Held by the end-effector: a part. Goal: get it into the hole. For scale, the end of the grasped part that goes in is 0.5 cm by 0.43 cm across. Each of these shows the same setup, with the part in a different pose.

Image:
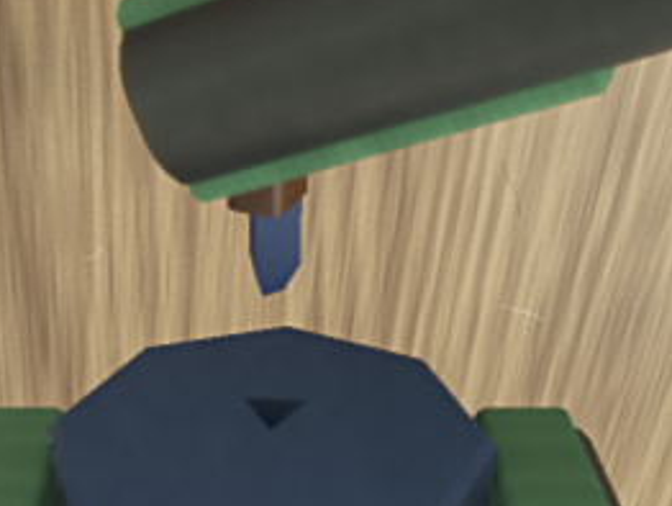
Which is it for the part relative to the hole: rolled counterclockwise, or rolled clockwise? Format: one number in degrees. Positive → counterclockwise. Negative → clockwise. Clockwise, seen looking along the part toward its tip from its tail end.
-17
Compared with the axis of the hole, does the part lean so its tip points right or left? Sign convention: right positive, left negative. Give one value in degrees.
0
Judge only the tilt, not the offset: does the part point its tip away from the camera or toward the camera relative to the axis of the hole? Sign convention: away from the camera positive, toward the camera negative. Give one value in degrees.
0
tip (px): (269, 290)
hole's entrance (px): (274, 409)
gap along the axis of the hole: 11 mm

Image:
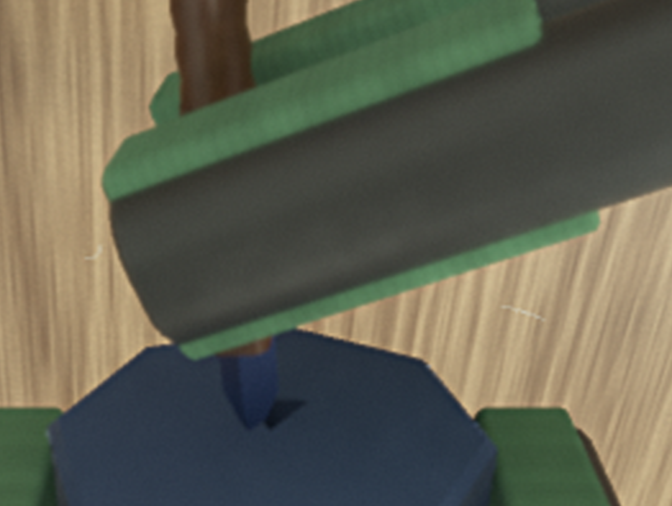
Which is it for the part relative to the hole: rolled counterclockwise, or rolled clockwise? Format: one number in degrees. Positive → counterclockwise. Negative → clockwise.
-1
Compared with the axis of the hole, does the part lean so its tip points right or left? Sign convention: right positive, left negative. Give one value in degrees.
4
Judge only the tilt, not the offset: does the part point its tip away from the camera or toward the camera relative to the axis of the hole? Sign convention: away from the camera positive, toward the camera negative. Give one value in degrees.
-2
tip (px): (251, 423)
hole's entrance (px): (274, 409)
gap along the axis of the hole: 1 mm

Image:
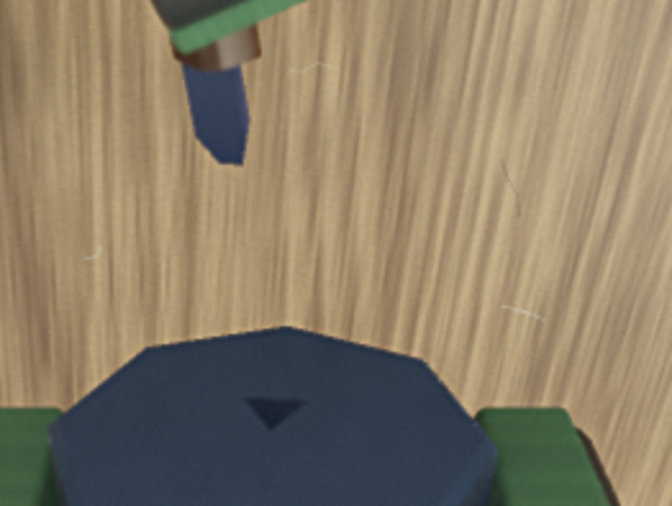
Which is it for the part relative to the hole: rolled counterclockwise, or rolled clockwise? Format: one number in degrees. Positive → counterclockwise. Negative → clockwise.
33
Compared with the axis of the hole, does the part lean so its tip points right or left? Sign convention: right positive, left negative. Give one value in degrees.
8
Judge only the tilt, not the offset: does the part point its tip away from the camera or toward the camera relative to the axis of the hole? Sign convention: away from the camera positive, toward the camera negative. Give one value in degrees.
0
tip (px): (235, 161)
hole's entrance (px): (274, 409)
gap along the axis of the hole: 24 mm

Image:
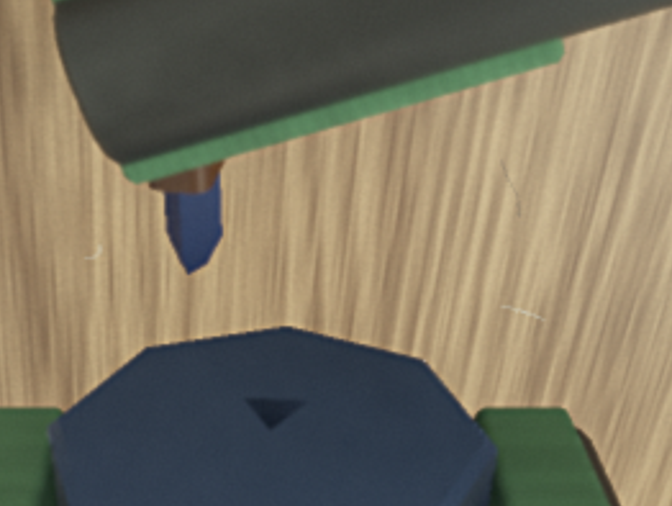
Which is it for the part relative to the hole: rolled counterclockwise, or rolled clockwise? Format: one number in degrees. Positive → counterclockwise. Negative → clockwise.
-4
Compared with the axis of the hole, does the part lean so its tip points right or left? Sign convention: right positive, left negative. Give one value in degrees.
0
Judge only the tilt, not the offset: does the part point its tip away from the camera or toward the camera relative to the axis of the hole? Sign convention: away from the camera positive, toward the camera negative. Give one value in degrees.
3
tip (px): (191, 267)
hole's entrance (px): (274, 409)
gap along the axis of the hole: 14 mm

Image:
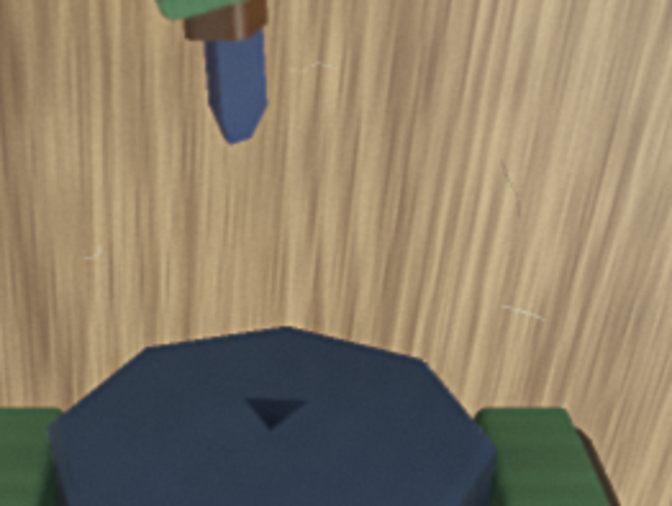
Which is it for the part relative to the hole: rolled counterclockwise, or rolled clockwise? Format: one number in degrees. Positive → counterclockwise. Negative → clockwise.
-9
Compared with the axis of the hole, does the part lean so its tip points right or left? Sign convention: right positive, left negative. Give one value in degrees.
3
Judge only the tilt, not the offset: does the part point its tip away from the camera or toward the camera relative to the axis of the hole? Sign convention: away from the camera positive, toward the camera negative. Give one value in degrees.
-4
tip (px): (234, 140)
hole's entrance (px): (274, 409)
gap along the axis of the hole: 25 mm

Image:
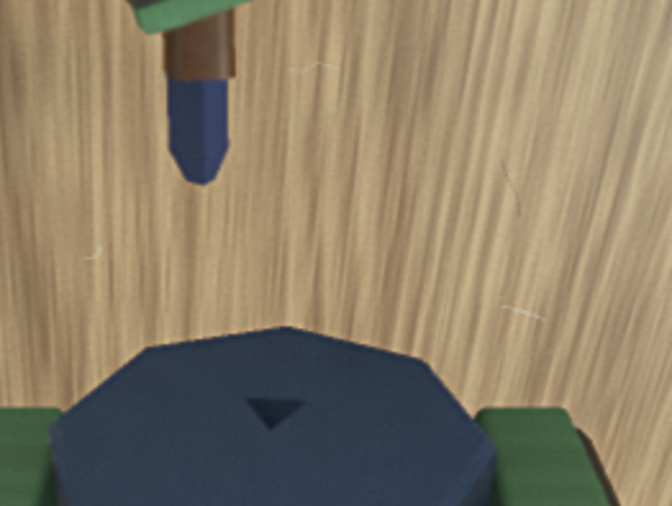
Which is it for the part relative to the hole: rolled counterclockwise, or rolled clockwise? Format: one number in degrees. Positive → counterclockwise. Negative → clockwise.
15
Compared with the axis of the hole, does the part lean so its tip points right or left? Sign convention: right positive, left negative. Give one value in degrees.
0
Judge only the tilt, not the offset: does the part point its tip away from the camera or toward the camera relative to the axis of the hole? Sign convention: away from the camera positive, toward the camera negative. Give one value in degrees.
-10
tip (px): (201, 182)
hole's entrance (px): (274, 409)
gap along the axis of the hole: 22 mm

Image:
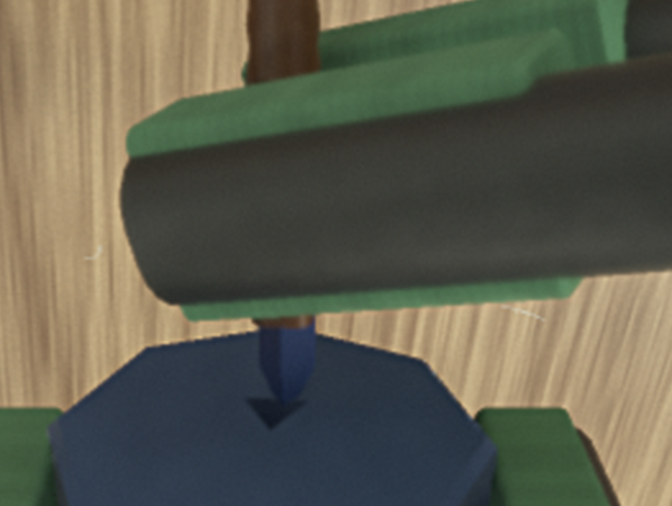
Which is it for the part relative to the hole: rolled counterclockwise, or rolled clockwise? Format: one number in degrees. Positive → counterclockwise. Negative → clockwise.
-1
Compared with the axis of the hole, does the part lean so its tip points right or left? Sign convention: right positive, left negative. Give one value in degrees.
0
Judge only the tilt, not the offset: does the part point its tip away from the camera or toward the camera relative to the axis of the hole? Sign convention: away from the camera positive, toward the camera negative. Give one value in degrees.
-3
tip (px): (285, 398)
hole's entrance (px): (274, 409)
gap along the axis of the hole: 2 mm

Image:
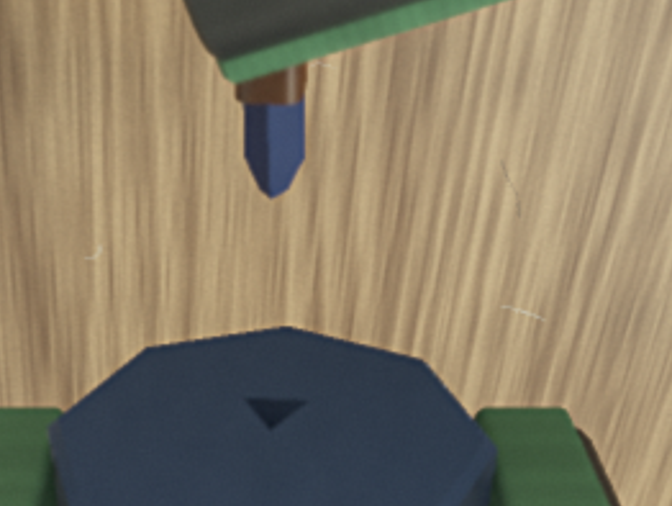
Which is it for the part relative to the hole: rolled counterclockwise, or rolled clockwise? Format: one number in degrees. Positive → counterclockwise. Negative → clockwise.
0
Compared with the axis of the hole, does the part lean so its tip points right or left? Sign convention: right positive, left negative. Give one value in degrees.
0
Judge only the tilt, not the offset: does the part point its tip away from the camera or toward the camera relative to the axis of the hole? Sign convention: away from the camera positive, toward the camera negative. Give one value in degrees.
0
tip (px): (272, 193)
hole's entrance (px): (274, 409)
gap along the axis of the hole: 21 mm
